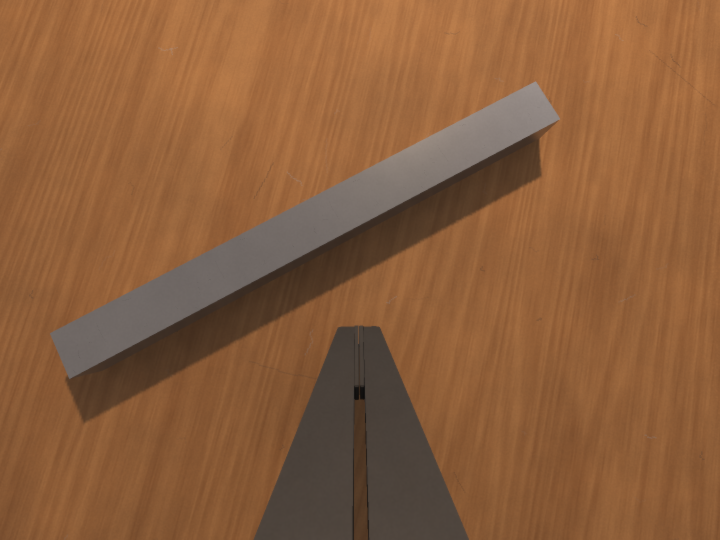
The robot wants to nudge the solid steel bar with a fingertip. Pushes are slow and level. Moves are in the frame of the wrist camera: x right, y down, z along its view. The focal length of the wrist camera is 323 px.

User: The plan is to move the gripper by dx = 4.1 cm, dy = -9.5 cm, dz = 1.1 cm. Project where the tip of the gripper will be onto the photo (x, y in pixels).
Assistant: (447, 124)

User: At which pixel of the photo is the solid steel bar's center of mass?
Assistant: (318, 226)

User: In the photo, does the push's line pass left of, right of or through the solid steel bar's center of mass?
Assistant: Right of it

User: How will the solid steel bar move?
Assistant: It slides, and turns counterclockwise by about 15° (seen from above).

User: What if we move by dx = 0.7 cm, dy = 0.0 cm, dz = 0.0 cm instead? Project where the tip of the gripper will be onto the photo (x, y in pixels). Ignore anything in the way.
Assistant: (376, 331)

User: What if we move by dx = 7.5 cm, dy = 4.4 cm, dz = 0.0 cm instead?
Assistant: (531, 432)

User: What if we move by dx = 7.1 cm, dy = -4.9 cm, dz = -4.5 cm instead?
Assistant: (600, 194)
